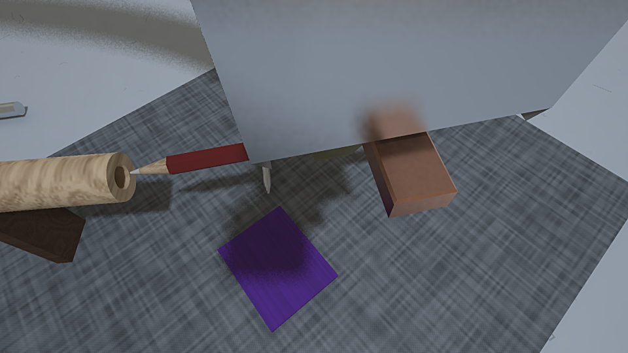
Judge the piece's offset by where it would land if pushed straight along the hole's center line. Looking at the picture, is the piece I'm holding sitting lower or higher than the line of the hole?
higher

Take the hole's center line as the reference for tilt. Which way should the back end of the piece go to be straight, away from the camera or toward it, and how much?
Toward the camera, 4 degrees.

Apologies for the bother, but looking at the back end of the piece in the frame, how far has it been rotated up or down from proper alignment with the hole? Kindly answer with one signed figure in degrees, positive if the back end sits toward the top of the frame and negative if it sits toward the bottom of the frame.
+6°

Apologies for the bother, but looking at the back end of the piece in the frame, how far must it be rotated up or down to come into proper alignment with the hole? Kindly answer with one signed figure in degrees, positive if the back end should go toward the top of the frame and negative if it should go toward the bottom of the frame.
-6°

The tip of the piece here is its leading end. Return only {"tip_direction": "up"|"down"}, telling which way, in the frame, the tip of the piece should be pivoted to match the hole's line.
{"tip_direction": "up"}
